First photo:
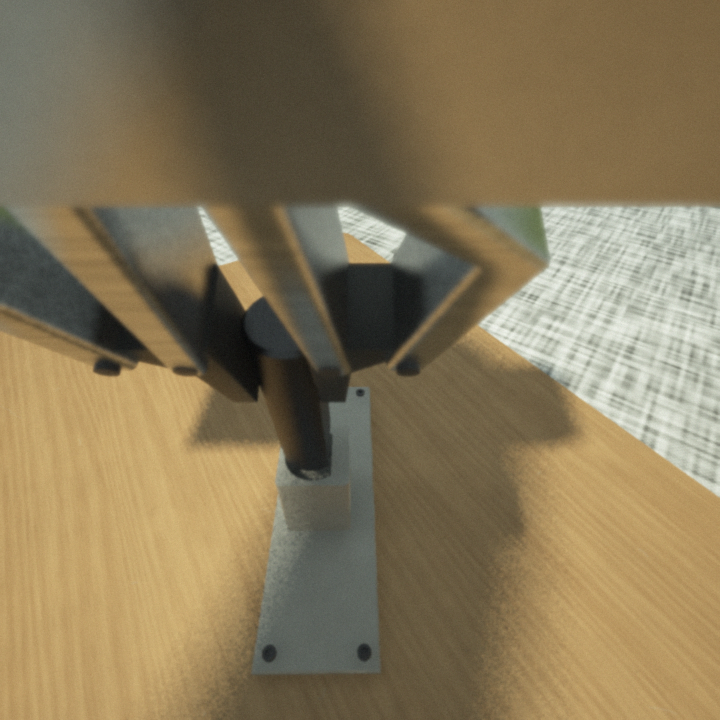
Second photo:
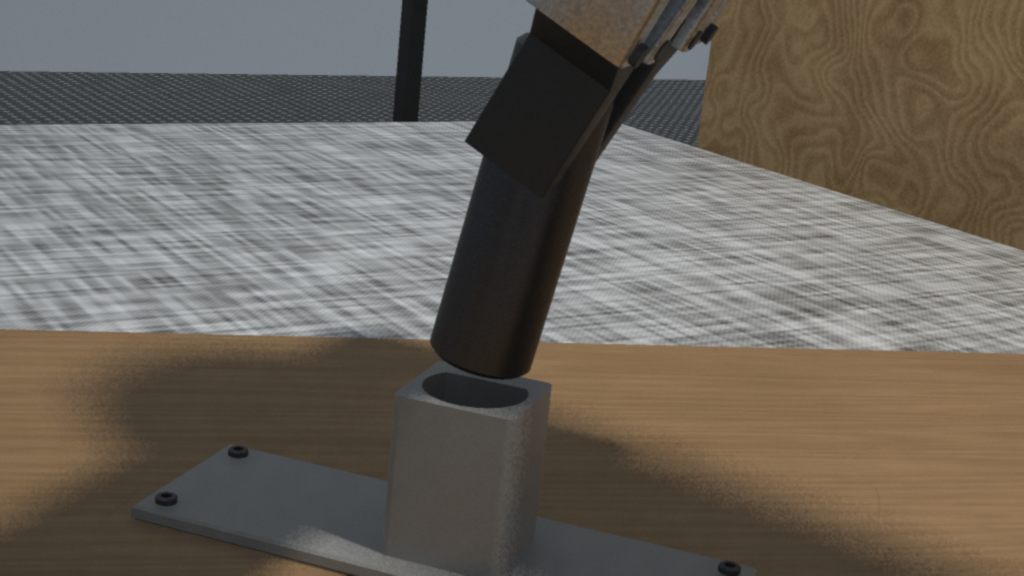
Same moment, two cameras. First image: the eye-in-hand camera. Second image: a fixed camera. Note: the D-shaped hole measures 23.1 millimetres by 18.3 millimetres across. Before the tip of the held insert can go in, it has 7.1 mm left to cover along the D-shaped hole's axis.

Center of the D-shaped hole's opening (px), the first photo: (314, 454)
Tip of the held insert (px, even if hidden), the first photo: (312, 443)
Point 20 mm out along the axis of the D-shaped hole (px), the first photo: (310, 421)
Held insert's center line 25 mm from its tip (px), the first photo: (306, 410)
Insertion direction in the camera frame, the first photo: [0.00, 0.73, 0.69]
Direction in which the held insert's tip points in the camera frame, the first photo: [-0.01, 0.58, 0.81]
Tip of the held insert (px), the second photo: (479, 358)
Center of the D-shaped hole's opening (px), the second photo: (475, 389)
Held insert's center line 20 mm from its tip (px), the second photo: (504, 272)
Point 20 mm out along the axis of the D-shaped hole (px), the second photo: (484, 300)
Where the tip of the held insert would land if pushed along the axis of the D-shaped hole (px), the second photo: (476, 389)
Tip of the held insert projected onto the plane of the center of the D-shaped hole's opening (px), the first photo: (314, 454)
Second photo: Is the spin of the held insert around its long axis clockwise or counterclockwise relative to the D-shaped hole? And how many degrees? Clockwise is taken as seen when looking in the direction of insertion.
Clockwise, 1 degree
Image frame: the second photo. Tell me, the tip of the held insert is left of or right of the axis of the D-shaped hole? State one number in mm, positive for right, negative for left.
+0.2
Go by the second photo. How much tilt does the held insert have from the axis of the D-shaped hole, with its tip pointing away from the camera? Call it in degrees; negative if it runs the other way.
+3
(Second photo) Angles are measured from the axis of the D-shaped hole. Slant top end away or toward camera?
away
